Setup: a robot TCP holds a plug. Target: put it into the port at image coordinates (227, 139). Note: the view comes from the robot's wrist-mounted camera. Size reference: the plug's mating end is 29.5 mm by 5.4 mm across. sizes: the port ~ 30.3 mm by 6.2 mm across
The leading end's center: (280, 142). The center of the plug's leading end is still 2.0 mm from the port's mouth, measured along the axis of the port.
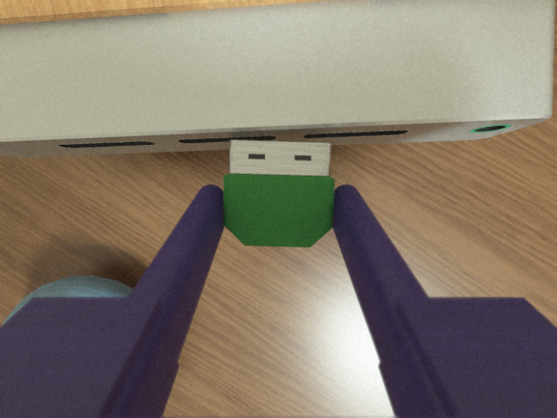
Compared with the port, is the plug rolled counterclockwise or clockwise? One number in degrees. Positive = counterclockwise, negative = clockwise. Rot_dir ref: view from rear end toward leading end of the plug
-3
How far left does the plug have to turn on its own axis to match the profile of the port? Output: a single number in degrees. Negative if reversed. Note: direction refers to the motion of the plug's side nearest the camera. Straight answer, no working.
+3
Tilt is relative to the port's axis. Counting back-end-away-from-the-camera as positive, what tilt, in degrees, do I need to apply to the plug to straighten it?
-3 degrees
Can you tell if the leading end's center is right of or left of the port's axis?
Right
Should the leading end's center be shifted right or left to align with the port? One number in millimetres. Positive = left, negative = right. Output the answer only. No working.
+15.7
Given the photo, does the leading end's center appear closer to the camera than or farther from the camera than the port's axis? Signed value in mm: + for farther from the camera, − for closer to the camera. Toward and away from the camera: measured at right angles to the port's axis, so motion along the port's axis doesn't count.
-5.9
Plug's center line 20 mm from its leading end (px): (278, 210)
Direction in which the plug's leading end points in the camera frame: [0.03, -0.99, -0.10]
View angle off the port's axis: 78°
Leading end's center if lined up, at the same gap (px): (227, 146)
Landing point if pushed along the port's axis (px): (280, 134)
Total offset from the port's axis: 16.8 mm
